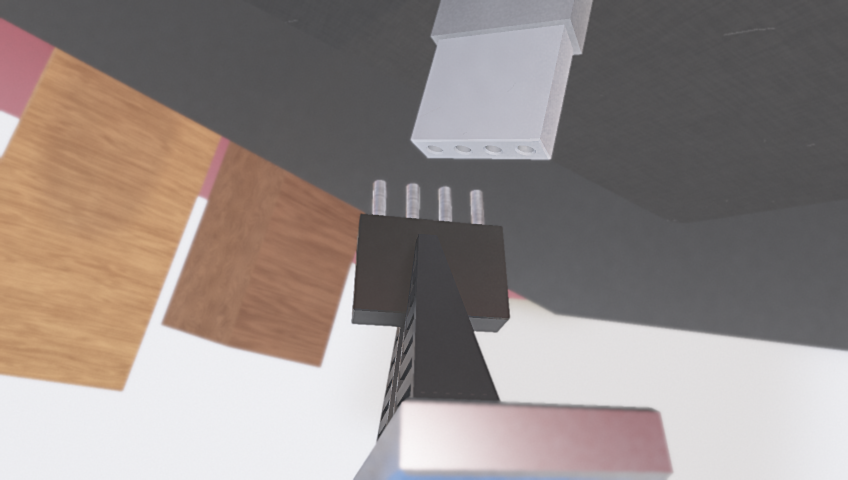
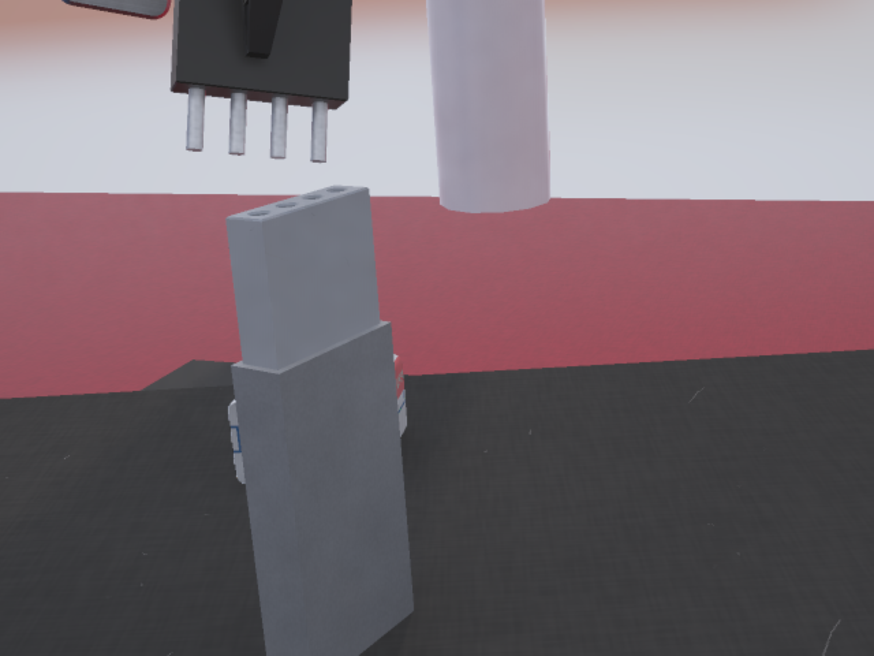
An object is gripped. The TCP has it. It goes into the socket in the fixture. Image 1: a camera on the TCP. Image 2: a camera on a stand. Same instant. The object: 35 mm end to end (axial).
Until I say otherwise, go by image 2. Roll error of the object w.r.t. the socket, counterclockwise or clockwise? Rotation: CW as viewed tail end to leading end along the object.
clockwise
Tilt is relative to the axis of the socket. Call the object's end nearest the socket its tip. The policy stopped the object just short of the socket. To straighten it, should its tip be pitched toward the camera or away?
Its tip should be pitched away from the camera.
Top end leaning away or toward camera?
away
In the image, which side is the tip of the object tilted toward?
Left
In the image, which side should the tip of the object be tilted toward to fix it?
Right
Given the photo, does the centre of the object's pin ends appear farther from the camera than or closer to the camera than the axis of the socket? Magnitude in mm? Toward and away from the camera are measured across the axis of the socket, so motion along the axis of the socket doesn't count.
closer, 7 mm
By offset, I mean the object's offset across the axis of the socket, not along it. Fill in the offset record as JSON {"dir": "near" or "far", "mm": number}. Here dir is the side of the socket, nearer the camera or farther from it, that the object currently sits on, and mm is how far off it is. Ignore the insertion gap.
{"dir": "near", "mm": 7}
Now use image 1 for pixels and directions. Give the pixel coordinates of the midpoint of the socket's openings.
(477, 150)
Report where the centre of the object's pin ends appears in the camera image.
(428, 188)
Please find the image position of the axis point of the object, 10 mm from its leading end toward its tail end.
(429, 223)
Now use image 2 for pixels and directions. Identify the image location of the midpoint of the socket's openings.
(300, 201)
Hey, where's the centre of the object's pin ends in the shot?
(257, 155)
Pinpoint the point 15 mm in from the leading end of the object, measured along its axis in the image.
(260, 78)
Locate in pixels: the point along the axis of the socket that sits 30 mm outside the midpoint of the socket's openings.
(285, 49)
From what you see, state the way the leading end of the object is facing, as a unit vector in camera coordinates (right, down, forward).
[-0.03, 1.00, -0.04]
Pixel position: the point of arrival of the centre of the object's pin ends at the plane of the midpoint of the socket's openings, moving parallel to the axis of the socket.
(263, 211)
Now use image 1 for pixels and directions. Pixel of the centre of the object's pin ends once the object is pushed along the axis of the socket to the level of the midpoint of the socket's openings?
(439, 149)
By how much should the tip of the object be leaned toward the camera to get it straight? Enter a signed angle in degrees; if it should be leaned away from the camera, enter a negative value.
16°
